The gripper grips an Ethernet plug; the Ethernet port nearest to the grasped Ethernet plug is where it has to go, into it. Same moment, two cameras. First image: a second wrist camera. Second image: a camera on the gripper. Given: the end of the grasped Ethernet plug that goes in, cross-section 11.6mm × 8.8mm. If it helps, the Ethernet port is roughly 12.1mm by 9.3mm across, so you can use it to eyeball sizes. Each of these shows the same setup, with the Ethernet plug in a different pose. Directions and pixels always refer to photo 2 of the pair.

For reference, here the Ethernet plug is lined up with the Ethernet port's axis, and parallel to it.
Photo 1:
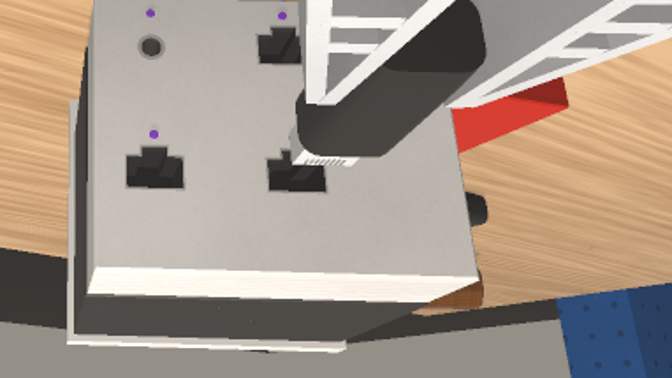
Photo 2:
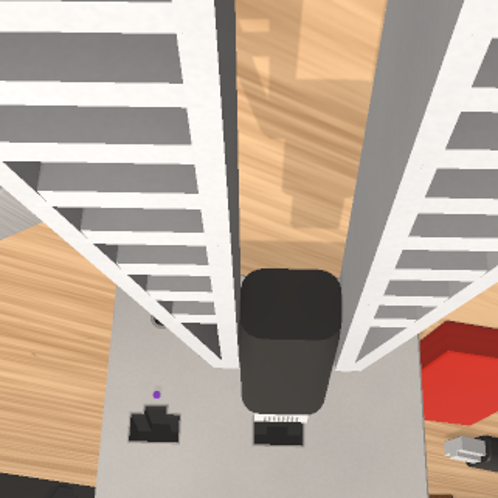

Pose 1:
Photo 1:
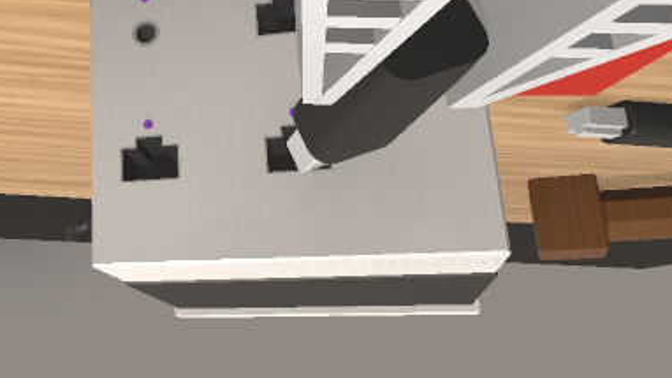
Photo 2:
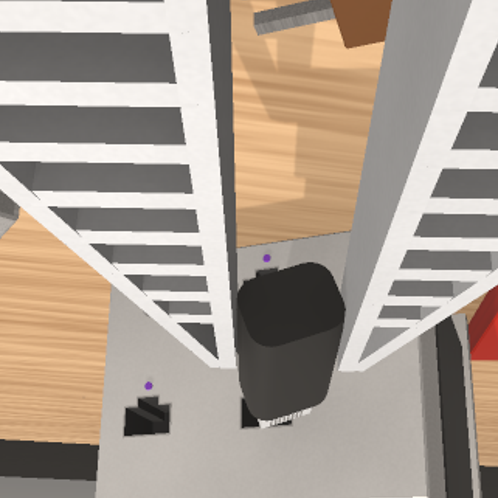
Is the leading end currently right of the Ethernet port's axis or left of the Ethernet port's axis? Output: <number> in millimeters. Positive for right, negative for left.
4
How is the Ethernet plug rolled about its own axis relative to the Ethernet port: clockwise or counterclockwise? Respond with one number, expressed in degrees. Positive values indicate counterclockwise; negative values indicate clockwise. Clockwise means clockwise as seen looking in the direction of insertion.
20
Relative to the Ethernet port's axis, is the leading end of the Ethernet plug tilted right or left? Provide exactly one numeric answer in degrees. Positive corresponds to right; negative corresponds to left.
-20
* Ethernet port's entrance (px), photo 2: (266, 411)
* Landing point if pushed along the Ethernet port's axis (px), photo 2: (284, 410)

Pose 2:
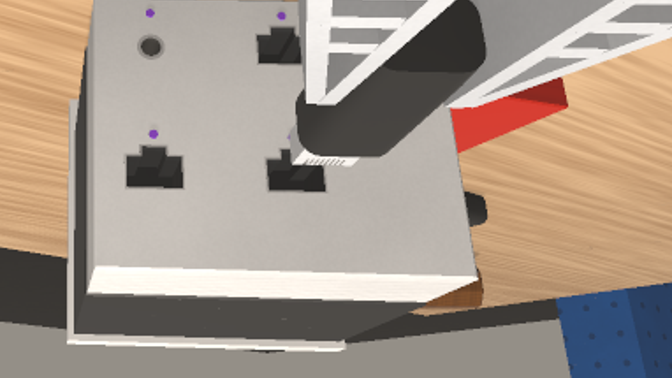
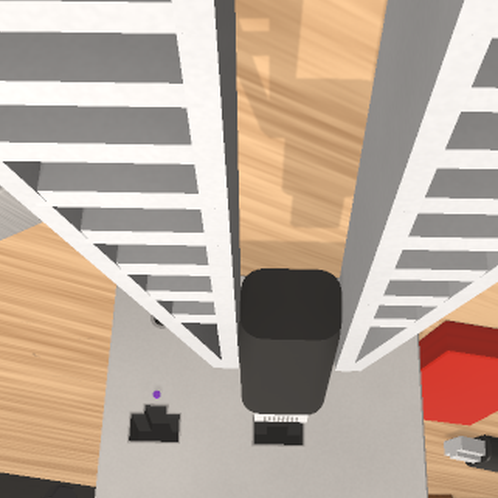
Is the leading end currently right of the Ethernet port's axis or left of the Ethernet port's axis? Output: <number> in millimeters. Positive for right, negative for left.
0
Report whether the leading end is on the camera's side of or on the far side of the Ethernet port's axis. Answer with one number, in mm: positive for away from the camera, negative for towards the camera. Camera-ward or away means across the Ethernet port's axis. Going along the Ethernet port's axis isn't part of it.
0
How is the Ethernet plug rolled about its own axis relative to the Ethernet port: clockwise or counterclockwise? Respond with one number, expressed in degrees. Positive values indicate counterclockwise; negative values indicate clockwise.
0
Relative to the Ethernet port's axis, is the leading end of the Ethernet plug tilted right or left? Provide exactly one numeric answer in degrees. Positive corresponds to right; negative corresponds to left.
0
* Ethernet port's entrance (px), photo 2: (278, 430)
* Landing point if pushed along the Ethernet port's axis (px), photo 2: (278, 431)

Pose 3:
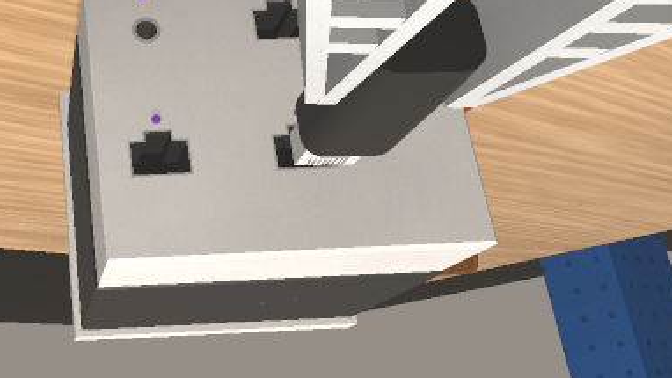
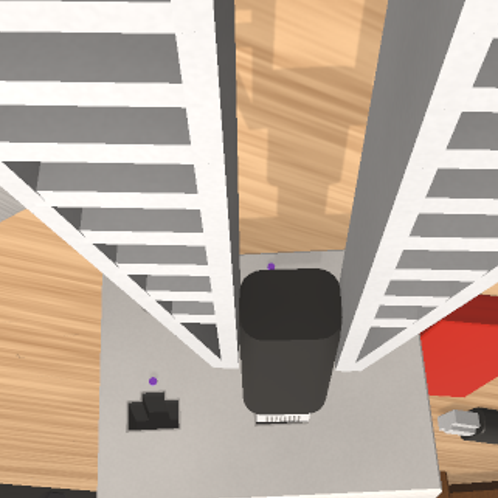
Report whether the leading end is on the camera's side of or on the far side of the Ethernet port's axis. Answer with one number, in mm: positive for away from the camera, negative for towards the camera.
-3
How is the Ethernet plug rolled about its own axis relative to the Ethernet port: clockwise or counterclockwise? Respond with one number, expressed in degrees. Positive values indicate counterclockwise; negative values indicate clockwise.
-1
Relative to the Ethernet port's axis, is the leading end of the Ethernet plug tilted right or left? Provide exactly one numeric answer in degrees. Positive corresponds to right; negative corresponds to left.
0
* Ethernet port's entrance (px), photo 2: (280, 409)
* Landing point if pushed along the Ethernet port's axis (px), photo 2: (280, 422)

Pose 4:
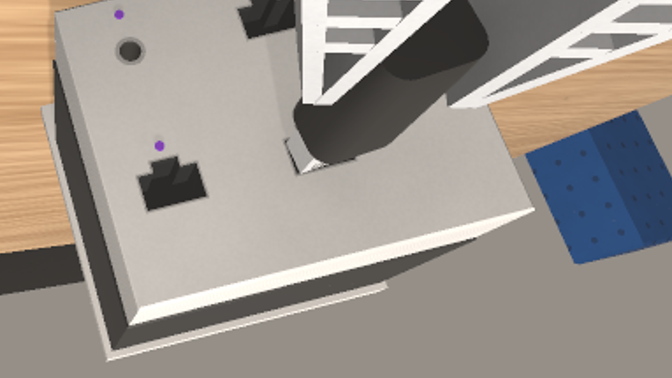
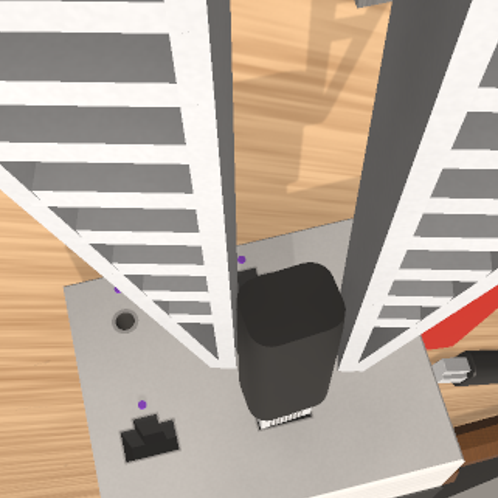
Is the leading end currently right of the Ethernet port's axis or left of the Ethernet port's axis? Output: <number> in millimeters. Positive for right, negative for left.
0
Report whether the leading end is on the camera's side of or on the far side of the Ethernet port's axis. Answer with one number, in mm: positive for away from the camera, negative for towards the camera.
0
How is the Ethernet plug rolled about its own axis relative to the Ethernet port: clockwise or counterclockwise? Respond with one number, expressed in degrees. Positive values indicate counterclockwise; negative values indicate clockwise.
5
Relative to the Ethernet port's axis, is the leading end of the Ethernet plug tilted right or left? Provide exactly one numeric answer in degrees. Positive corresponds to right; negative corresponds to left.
-2
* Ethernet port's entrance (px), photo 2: (281, 408)
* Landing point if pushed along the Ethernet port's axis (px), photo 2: (280, 408)

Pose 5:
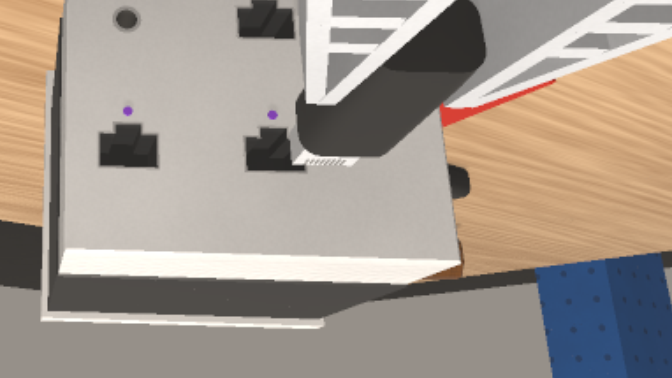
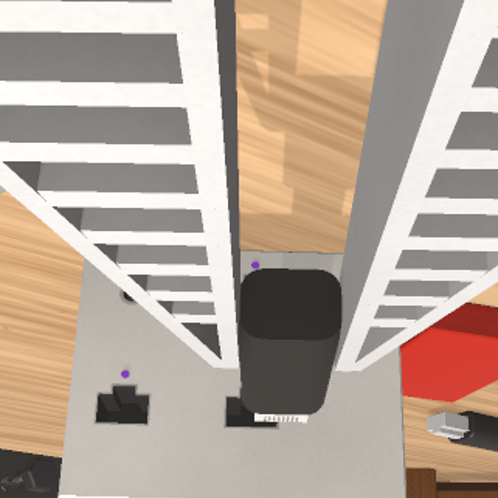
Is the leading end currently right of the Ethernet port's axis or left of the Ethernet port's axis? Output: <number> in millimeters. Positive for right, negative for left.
7
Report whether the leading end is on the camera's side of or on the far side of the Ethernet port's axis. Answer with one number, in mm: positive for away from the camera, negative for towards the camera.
-1
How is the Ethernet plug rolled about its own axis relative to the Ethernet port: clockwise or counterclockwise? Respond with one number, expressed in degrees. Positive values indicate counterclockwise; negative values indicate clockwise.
0
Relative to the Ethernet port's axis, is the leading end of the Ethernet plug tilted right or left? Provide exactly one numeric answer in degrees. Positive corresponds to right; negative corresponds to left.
1
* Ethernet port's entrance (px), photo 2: (251, 412)
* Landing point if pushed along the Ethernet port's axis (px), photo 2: (279, 418)
